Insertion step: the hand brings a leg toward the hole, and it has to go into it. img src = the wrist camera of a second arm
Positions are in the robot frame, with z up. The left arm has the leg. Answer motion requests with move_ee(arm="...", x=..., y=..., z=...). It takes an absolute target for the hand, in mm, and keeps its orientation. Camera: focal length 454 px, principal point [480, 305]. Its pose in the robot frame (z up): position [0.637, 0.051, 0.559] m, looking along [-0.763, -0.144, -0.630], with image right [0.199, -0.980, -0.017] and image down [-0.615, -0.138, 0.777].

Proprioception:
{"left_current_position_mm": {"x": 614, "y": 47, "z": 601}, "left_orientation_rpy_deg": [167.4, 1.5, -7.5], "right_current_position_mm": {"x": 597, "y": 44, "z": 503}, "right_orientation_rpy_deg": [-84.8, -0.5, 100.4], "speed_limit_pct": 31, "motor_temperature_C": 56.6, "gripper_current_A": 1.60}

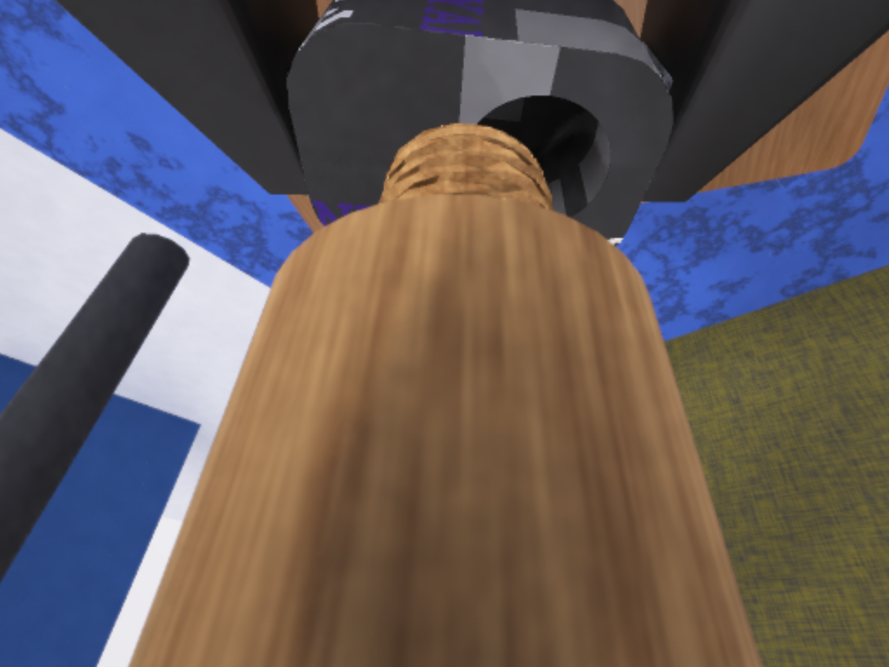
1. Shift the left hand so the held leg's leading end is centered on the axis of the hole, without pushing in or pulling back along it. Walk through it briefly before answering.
Now at {"x": 614, "y": 47, "z": 601}
Move by {"x": -1, "y": -8, "z": 0}
x: 614 - 1 = 613
y: 47 - 8 = 39
z: 601 + 0 = 601
Answer: move_ee(arm="left", x=613, y=39, z=601)
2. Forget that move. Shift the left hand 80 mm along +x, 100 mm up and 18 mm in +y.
move_ee(arm="left", x=694, y=65, z=701)
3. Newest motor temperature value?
56.6 C
